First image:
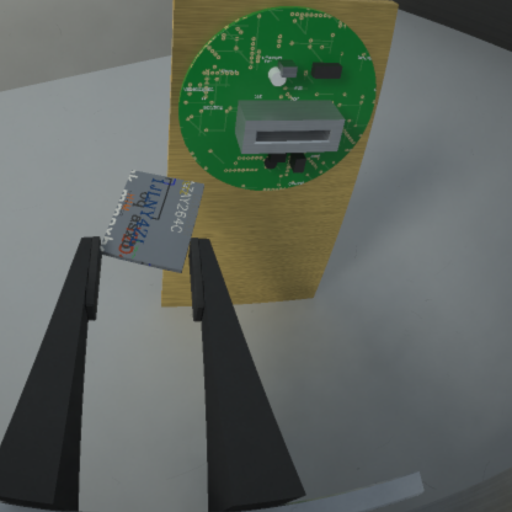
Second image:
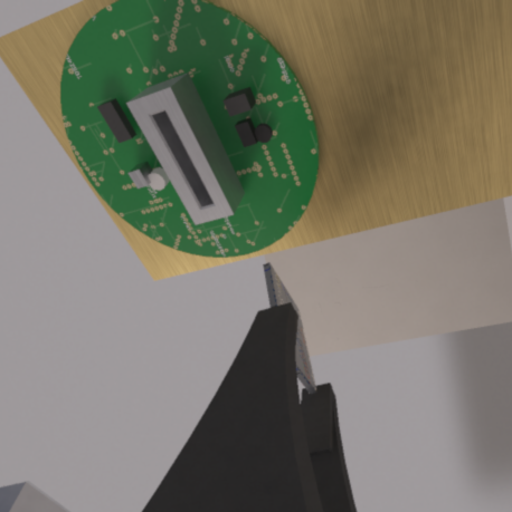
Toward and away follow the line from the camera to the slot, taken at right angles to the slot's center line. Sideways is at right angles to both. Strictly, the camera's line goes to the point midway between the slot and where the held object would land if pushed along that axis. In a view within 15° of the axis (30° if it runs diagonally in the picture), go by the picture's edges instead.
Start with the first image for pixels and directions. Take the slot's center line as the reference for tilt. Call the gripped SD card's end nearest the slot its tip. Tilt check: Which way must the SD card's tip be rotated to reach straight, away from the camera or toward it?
The tip must be rotated 8° away from the camera.

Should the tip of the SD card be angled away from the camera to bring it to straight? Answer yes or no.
yes

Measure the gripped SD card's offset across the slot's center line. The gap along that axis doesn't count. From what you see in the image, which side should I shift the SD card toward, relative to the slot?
The right

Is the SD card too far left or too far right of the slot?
left

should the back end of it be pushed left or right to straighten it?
right

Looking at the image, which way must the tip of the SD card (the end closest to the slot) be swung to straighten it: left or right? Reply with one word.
left
